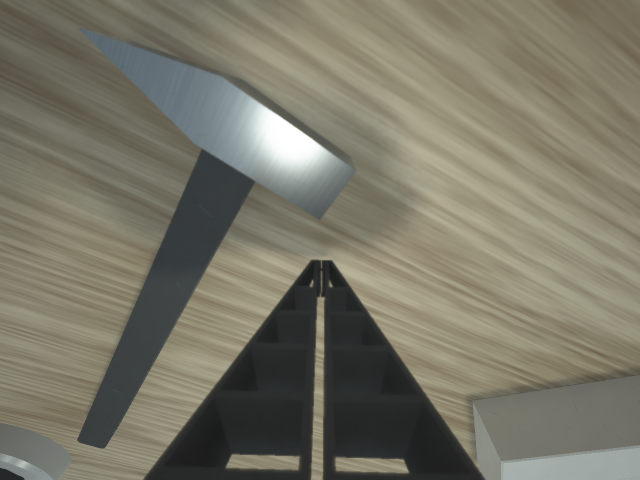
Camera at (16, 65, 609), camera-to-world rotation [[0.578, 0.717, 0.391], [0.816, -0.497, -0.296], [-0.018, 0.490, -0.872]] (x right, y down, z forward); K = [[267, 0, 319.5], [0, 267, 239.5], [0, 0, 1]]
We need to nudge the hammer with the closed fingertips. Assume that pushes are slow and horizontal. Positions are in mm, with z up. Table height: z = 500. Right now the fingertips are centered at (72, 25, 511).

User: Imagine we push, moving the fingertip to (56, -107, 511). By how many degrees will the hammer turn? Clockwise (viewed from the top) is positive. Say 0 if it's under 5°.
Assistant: 10

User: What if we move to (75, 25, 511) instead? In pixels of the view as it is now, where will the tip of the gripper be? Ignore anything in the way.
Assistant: (325, 272)

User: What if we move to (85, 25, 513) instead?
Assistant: (337, 290)

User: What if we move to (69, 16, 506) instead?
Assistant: (303, 265)
